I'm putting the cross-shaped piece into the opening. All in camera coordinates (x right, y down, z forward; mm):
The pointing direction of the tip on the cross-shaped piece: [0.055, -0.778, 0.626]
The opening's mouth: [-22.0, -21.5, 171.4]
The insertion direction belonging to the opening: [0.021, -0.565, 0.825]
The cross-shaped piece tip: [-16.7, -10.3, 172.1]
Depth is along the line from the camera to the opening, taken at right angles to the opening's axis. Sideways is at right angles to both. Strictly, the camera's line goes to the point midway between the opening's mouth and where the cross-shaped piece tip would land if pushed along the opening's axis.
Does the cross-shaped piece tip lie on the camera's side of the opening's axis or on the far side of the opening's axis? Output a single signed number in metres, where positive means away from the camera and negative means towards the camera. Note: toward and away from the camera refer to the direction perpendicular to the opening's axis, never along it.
0.0079
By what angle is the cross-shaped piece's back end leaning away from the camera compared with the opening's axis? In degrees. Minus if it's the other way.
17
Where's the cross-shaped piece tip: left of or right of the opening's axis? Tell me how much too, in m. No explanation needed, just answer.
0.0078 m right
